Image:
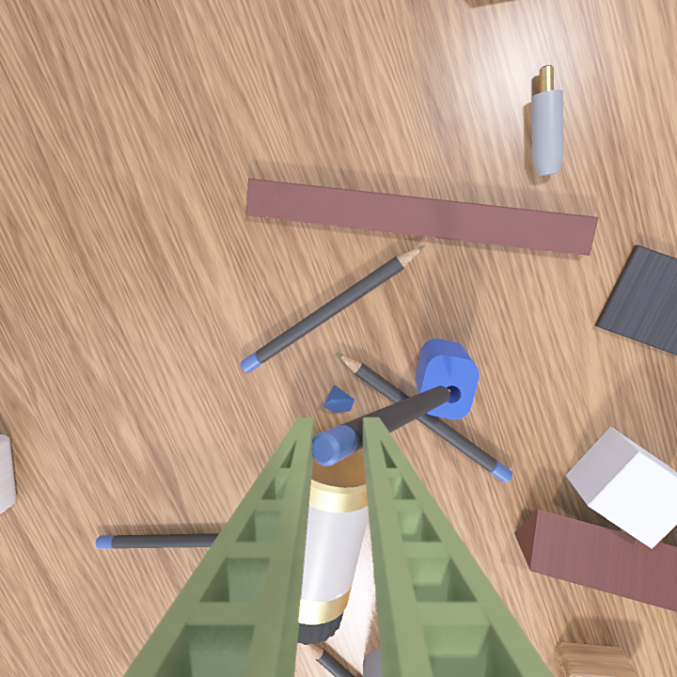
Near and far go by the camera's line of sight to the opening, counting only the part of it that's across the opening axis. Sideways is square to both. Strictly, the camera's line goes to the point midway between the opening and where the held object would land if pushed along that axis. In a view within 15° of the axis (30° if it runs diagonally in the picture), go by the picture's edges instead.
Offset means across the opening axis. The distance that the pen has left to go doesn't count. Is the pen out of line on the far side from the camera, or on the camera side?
On the camera side, 3.5 mm.
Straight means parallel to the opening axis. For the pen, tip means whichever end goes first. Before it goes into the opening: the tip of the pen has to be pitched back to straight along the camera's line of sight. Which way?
Toward the lens
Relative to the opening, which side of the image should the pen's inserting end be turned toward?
Left
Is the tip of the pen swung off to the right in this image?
Yes.
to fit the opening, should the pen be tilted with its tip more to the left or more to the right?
left
